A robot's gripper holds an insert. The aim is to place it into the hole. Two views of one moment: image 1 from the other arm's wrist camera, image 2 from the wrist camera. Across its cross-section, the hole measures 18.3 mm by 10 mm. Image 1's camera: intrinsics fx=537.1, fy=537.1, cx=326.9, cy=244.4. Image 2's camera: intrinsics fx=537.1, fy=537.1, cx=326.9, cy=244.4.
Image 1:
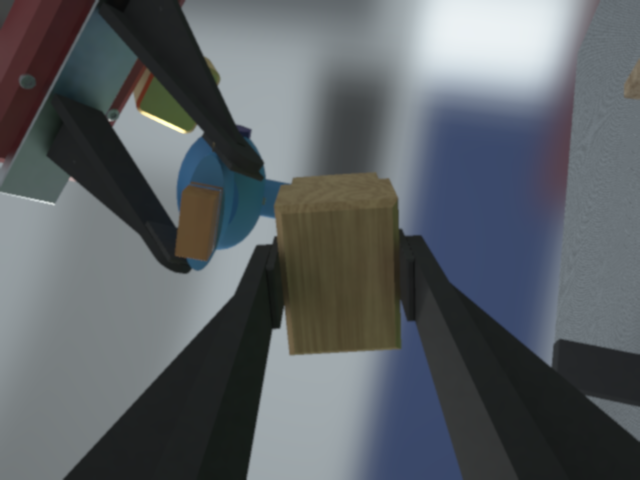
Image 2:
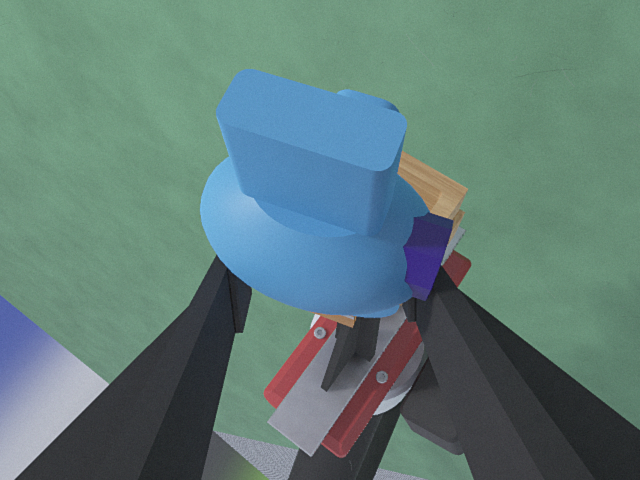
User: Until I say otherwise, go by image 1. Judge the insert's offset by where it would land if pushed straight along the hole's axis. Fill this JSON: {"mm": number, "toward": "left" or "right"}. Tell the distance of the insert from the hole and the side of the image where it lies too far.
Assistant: {"mm": 31, "toward": "left"}

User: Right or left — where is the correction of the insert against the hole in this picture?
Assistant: Right

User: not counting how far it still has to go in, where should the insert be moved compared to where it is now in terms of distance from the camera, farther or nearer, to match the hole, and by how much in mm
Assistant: nearer, 11 mm
